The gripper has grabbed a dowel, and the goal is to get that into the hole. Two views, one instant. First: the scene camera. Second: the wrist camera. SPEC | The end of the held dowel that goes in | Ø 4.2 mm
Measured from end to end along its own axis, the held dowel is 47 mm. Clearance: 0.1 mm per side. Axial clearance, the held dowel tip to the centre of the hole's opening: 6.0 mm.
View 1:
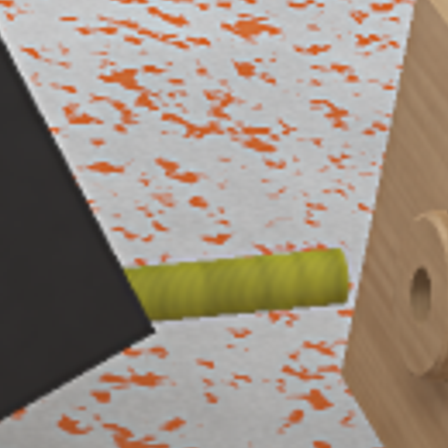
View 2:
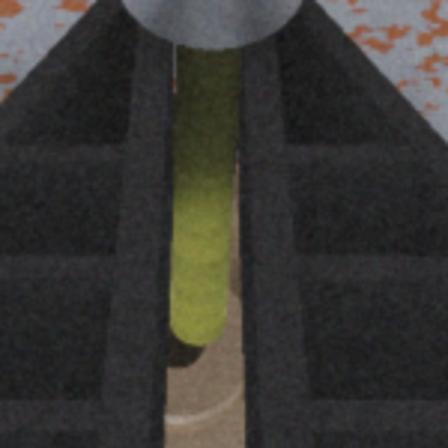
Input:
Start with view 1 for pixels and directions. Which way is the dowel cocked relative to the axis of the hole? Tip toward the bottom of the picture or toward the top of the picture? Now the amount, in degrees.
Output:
Up, 7°
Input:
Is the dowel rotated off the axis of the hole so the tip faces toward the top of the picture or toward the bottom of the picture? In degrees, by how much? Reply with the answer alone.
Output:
Up, 7°
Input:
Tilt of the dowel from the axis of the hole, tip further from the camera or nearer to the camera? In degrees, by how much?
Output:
Nearer, 3°
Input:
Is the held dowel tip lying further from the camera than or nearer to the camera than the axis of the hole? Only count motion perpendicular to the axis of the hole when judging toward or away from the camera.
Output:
Further
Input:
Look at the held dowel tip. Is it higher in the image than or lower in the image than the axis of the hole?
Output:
Higher
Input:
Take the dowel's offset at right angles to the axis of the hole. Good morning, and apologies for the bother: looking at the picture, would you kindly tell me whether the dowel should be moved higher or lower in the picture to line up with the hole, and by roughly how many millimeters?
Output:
Lower, by 1.3 mm
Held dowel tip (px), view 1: (340, 276)
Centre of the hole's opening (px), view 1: (420, 296)
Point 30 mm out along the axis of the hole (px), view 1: (32, 284)
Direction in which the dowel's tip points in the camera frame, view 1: [0.98, -0.08, 0.17]
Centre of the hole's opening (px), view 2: (177, 340)
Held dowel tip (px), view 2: (198, 318)
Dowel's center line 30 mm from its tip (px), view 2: (207, 69)
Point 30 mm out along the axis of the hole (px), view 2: (187, 156)
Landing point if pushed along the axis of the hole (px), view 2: (195, 350)
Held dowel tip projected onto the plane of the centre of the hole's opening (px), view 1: (416, 278)
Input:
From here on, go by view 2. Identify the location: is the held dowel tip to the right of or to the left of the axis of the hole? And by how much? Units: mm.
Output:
Right, 1.5 mm
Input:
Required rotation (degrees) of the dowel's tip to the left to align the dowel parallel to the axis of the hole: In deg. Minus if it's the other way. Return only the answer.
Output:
1
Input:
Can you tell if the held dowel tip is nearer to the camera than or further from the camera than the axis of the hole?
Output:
Nearer
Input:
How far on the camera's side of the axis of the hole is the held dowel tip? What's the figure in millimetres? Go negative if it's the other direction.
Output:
0.7
